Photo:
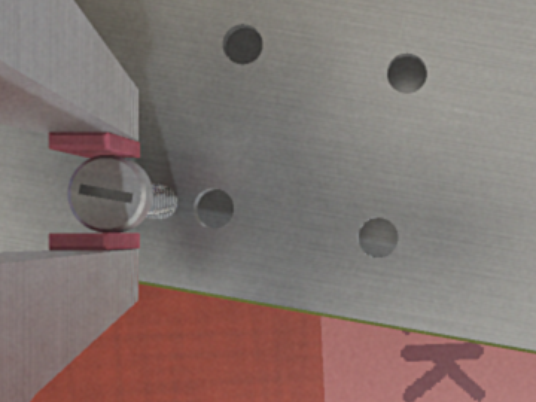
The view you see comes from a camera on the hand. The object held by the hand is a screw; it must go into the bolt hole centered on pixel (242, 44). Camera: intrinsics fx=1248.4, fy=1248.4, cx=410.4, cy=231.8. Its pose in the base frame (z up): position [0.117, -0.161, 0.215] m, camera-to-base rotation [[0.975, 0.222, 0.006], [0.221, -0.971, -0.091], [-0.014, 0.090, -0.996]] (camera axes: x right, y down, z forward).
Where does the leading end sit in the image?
x=161, y=201
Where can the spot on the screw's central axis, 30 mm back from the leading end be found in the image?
x=113, y=194
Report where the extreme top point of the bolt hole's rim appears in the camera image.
x=242, y=24
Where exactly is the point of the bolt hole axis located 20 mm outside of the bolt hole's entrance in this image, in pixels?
x=222, y=21
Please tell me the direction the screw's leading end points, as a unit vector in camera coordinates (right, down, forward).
[0.00, 0.01, 1.00]
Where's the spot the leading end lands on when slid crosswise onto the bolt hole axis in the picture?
x=241, y=43
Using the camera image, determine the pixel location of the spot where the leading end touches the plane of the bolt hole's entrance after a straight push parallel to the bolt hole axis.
x=162, y=202
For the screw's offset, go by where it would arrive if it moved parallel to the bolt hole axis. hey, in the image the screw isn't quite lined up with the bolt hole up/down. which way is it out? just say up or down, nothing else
down
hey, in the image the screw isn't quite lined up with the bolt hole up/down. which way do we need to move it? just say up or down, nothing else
up
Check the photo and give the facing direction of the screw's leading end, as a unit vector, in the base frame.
[0.00, -0.10, -1.00]
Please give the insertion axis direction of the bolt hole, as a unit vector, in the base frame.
[0.00, -0.09, -1.00]
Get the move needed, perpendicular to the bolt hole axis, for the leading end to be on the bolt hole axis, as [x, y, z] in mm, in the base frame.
[6.4, 25.4, -2.4]
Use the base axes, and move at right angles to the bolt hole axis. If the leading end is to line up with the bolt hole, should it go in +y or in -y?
+y
